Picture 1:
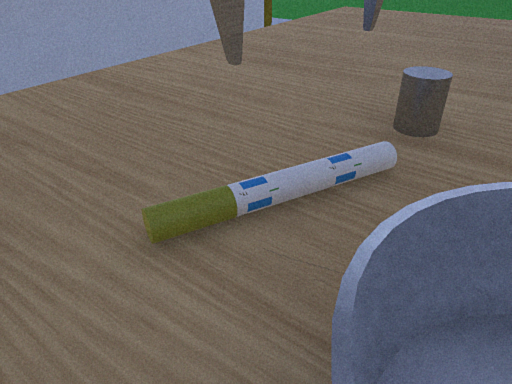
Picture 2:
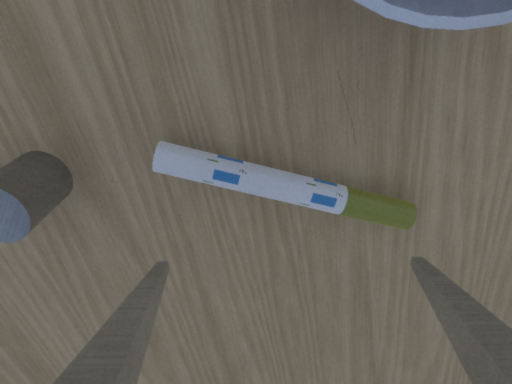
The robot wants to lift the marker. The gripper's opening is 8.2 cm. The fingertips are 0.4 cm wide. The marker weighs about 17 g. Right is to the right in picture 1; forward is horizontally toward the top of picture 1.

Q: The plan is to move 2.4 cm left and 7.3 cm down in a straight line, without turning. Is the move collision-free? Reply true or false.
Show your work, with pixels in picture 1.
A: Path of the gripper's tip: (311, 44) to (255, 194)
Height above the table: 7.7 cm to 0.4 cm
After 6.7 cm, a finger hits the marker at (193, 210).
Answer: false
